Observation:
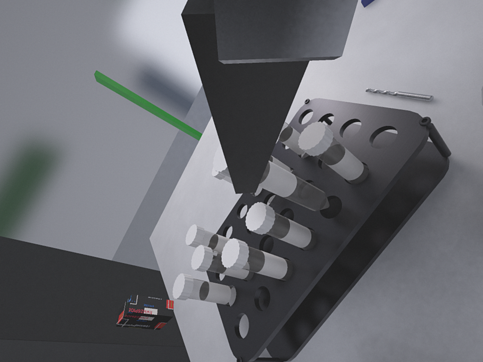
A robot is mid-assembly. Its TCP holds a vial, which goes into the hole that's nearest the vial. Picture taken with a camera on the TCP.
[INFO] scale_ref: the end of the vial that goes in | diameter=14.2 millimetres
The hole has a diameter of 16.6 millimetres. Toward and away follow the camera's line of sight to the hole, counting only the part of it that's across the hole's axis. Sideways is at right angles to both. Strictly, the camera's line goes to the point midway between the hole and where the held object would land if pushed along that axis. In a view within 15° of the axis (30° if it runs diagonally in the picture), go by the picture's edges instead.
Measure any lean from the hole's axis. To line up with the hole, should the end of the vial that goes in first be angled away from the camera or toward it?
toward
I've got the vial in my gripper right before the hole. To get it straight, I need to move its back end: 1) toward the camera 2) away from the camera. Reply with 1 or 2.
2
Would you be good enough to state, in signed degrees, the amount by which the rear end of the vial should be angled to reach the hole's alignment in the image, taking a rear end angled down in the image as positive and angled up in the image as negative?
-3°
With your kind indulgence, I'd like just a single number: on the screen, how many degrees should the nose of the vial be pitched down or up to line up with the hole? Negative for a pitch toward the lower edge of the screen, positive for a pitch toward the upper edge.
-3°
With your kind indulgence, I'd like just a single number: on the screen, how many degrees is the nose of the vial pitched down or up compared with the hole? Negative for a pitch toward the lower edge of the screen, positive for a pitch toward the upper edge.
+3°
